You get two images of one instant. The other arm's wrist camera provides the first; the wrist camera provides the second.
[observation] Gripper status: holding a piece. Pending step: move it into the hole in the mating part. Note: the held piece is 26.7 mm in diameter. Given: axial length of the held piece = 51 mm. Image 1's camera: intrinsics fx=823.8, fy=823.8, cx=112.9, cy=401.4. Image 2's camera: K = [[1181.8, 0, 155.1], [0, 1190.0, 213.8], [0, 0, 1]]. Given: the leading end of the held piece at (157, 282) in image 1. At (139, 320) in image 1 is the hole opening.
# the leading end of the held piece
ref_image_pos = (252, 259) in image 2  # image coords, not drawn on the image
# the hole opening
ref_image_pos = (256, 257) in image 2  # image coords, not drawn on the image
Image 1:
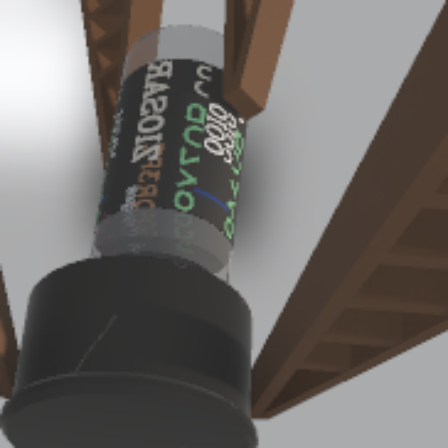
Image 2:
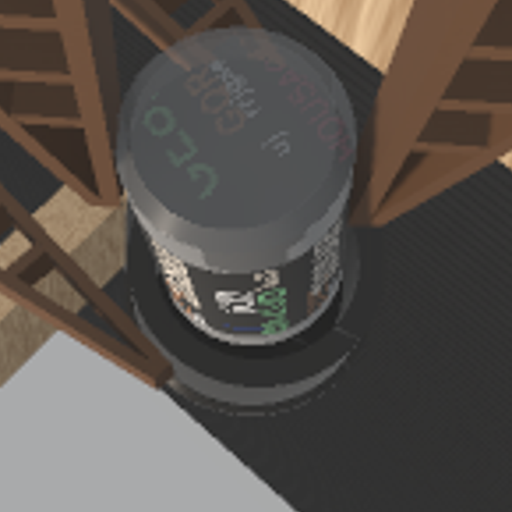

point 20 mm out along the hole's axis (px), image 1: (147, 230)
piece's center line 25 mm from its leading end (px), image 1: (173, 171)
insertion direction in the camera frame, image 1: [-0.10, 0.90, -0.42]
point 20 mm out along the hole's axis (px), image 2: (265, 222)
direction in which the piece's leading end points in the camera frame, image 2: [0.12, 0.31, 0.94]
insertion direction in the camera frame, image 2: [0.02, 0.28, 0.96]
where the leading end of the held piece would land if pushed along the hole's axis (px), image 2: (249, 273)
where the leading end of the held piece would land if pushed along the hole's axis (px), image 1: (153, 325)
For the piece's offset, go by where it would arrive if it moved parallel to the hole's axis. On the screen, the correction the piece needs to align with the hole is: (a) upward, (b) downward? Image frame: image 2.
(a) upward
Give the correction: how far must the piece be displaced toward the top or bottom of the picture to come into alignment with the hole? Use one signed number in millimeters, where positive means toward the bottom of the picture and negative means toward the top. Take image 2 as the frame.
-2.7 mm
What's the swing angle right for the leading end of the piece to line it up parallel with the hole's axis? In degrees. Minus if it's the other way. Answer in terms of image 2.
-5.7
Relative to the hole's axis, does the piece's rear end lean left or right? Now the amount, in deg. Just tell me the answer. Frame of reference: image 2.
left, 5.7 deg
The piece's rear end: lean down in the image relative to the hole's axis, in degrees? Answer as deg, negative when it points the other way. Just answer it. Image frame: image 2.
-2.0
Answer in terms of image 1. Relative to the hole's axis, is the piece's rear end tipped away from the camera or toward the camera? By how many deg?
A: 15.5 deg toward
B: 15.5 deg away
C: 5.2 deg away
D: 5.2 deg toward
D
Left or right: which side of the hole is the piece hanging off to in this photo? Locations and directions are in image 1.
right
